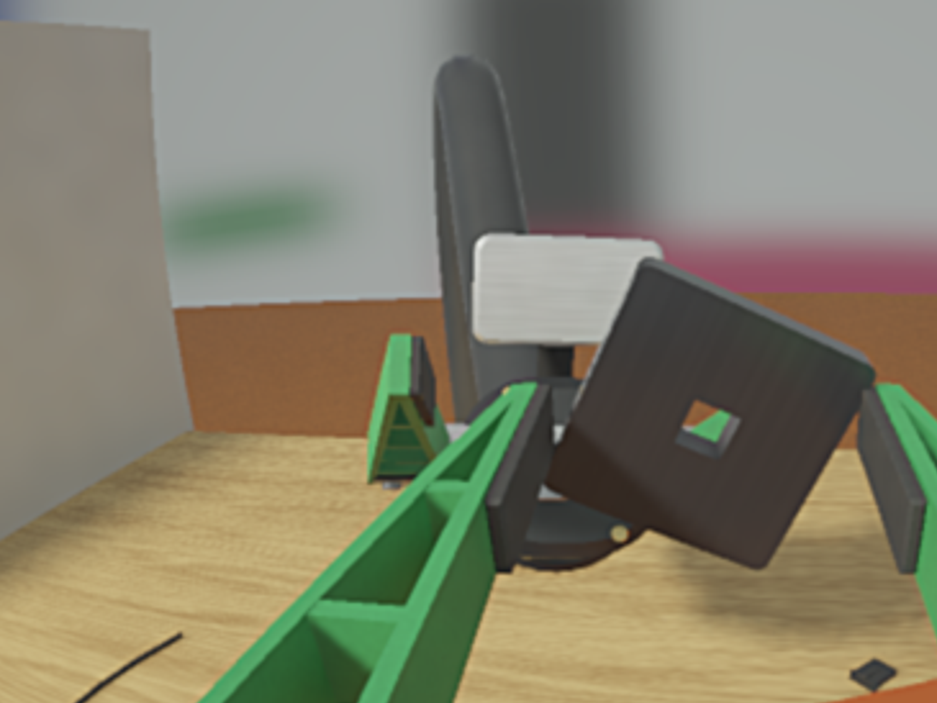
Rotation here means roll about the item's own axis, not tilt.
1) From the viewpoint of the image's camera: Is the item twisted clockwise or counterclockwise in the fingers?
Clockwise

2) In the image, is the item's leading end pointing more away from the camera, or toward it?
Away
